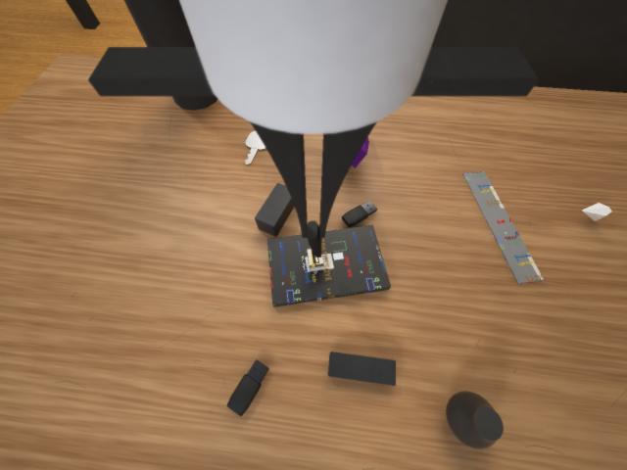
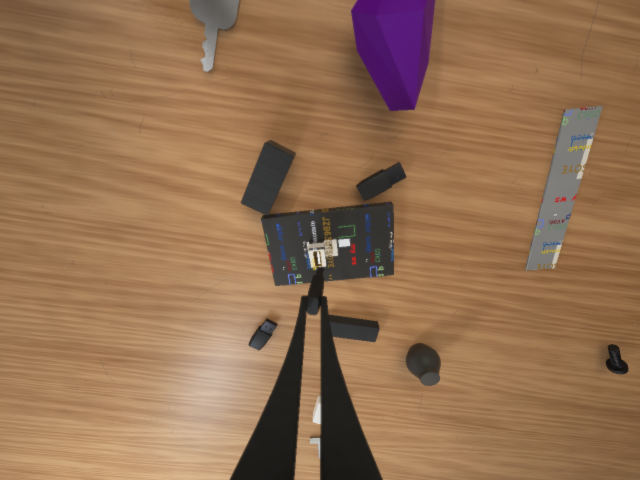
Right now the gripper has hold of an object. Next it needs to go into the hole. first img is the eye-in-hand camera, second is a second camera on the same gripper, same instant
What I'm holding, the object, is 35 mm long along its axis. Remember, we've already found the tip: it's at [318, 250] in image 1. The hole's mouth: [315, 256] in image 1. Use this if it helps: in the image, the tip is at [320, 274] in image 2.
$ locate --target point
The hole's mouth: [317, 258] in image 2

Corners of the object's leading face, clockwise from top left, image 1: [315, 243], [321, 243], [321, 257], [315, 257]
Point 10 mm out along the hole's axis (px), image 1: [315, 251]
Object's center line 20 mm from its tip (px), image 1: [315, 239]
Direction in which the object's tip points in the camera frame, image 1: [0.14, 0.44, 0.89]
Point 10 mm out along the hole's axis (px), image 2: [317, 265]
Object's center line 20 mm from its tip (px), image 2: [316, 291]
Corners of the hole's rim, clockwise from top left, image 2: [313, 251], [320, 251], [321, 265], [315, 266]
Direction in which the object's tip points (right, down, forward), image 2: [0.14, -0.42, 0.89]
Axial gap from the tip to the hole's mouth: 17.8 mm
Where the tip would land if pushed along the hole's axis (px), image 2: [320, 261]
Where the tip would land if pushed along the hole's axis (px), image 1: [318, 259]

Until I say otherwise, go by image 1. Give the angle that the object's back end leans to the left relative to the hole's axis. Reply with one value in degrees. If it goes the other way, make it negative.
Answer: 8

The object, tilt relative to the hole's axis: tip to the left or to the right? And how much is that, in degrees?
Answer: Right, 8°

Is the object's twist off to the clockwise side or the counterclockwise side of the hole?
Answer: clockwise

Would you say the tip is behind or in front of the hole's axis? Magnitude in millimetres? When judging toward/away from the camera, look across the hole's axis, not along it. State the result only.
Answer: In front, 2.3 mm

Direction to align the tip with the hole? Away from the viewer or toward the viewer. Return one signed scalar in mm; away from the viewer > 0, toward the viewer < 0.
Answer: 2.3

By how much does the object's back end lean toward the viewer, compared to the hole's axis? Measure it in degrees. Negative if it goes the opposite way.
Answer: 1
